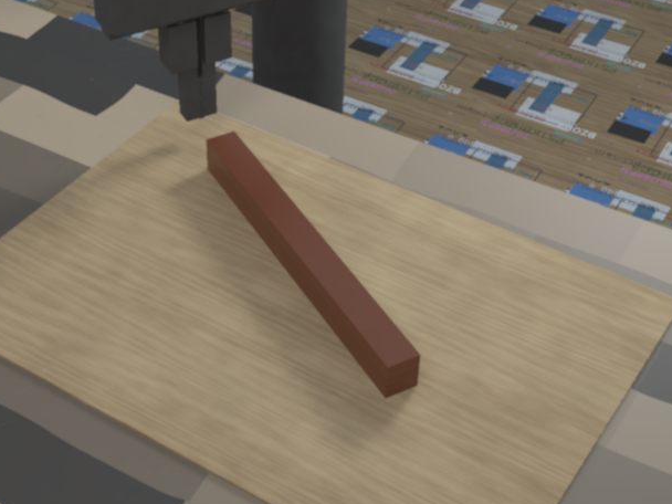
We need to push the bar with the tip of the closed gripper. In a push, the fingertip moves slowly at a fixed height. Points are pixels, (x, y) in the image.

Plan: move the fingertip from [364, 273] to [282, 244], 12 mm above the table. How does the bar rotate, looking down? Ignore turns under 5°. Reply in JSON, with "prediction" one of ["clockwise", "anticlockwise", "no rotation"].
{"prediction": "no rotation"}

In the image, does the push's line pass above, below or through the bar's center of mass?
Through it
